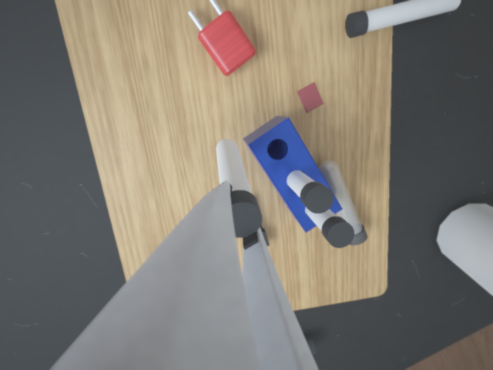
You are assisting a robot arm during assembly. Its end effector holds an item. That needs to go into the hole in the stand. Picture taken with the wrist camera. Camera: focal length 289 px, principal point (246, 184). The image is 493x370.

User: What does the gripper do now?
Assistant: Swing the item's tail end 11.9° toward the top of the picture, pivoting on its leading end. Shift the item 39.2 mm to the right and 2.7 mm toward the bottom of the picture. Then push it straight in.
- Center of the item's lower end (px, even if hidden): (226, 148)
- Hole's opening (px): (277, 149)
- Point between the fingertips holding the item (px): (237, 205)
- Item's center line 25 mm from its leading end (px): (229, 161)
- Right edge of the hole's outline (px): (288, 149)
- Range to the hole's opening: 22.3 cm
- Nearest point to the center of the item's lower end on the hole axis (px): (281, 151)
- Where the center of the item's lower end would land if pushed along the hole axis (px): (226, 146)
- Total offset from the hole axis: 39.3 mm
